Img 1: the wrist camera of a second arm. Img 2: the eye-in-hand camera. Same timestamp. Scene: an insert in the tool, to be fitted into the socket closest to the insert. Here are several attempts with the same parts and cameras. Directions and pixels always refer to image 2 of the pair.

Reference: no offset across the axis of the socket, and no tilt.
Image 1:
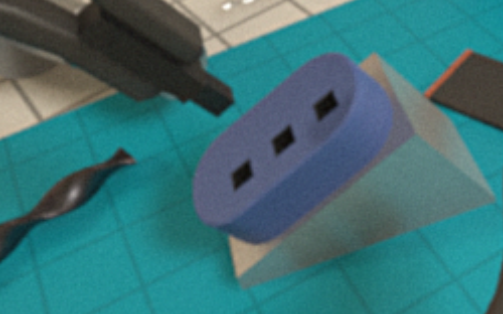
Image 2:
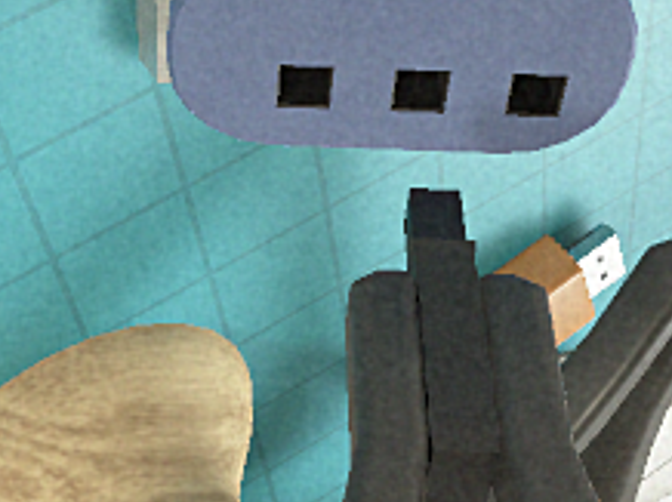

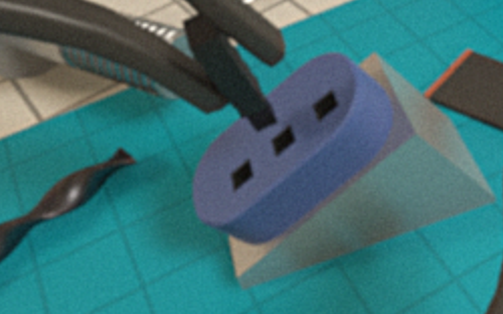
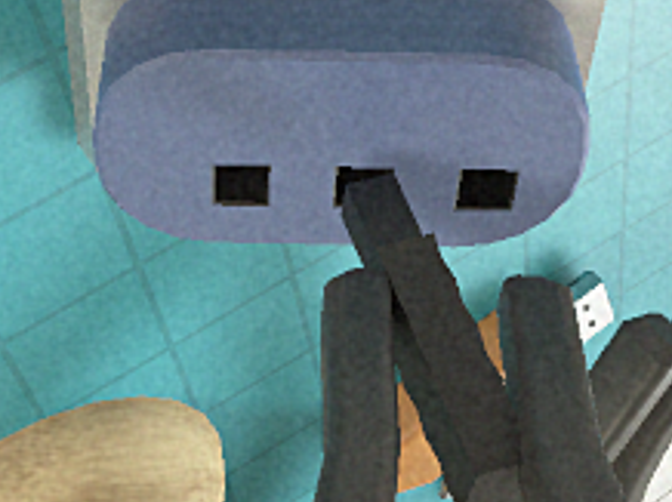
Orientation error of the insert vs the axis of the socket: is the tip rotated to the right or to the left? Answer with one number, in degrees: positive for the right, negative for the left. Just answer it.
-18
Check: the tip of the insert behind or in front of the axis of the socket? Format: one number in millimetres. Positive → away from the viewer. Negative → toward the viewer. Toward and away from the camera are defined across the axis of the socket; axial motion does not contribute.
-3.9
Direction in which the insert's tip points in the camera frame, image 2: [-0.30, -0.77, 0.57]
